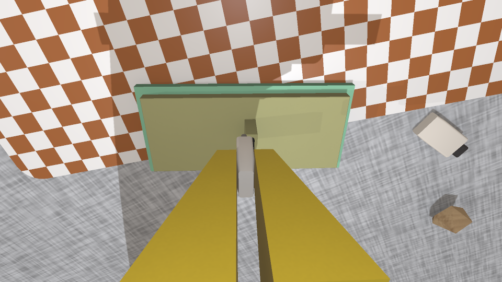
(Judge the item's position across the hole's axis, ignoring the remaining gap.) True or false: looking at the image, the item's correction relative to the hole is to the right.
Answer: True
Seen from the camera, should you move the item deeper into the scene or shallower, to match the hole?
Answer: Deeper
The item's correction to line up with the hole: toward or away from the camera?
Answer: Away
